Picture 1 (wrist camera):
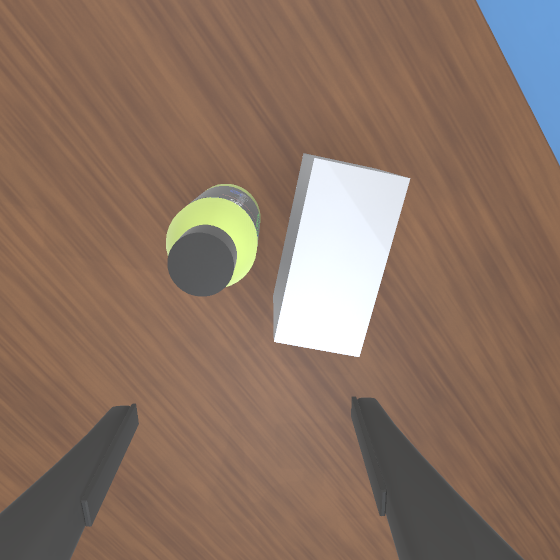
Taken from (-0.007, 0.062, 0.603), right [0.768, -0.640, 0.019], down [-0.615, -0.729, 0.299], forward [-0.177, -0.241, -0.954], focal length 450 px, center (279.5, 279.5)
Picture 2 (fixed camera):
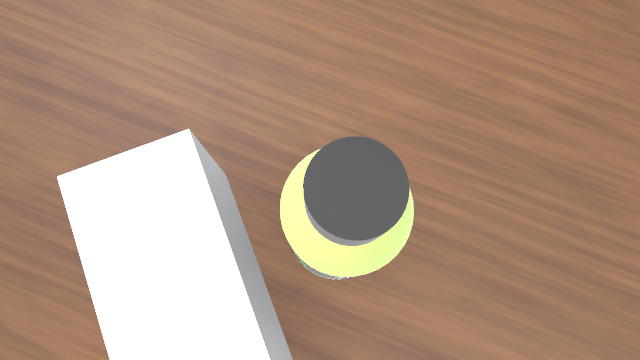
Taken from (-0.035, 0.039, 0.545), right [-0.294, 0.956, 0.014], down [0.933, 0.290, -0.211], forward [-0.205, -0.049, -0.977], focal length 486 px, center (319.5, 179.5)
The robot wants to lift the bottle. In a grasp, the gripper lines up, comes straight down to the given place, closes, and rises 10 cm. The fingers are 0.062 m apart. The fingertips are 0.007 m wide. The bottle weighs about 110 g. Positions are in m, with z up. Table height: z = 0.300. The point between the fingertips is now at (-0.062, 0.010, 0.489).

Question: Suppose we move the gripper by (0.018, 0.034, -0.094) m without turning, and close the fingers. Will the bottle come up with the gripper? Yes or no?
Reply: No

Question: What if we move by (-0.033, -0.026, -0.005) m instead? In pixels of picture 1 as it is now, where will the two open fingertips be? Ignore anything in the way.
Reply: (126, 512) and (315, 505)

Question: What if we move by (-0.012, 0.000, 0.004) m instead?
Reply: (102, 446) and (319, 439)
